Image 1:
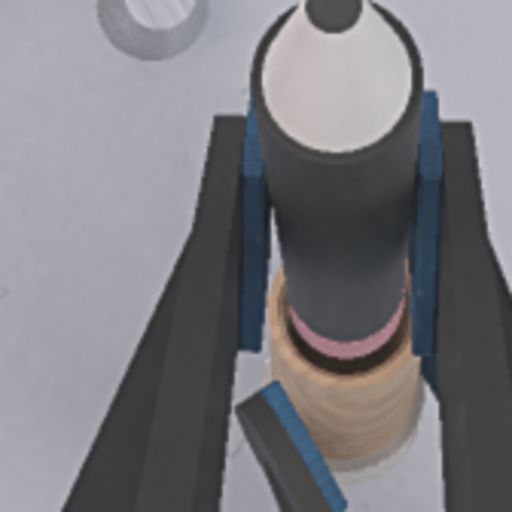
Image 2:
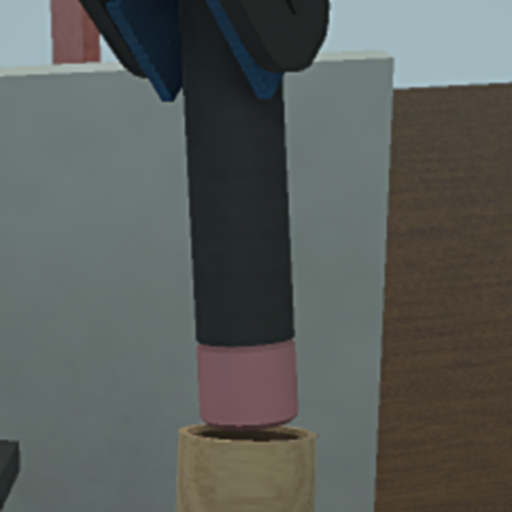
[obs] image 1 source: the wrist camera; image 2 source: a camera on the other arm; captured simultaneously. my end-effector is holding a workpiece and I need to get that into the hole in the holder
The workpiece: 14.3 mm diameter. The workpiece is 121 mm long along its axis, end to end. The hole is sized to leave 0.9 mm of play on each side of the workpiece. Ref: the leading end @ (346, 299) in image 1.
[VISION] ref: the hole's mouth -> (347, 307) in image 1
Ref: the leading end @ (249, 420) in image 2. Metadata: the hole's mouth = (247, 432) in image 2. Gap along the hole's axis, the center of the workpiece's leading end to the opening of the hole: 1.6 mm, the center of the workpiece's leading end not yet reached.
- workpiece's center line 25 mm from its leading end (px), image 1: (344, 258)
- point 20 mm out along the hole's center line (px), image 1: (349, 255)
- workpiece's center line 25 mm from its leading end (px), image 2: (241, 249)
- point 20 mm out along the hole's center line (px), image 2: (252, 294)
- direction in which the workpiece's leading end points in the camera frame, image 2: [0.05, 1.00, 0.08]
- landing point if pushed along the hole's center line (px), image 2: (249, 431)
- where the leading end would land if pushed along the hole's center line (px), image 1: (346, 303)

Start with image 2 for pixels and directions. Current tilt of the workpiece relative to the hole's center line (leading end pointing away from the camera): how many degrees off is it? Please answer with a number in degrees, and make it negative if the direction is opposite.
5

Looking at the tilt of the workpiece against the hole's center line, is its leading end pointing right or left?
right

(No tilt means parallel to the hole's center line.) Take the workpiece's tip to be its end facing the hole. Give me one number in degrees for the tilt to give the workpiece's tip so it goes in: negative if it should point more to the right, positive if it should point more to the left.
+5°

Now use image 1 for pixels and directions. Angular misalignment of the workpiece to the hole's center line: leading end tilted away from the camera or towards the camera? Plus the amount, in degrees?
7° away

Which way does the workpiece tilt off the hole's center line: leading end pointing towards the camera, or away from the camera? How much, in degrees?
7° away

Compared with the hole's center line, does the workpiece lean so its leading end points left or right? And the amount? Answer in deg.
1° right
